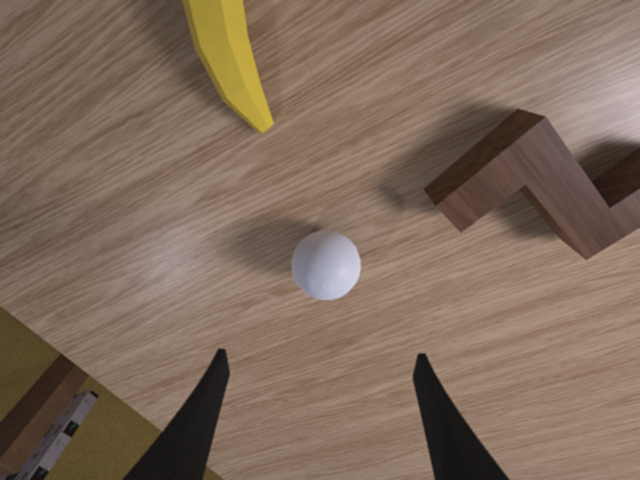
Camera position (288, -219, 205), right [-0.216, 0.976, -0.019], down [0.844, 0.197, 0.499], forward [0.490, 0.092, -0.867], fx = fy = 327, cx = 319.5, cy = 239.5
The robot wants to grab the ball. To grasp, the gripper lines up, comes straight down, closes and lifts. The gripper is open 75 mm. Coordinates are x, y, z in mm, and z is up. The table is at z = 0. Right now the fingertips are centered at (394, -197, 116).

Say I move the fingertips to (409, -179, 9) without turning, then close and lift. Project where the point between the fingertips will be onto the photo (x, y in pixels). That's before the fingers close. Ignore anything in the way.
(343, 257)

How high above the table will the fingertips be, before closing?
9 mm

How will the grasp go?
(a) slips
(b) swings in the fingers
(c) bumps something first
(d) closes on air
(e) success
e
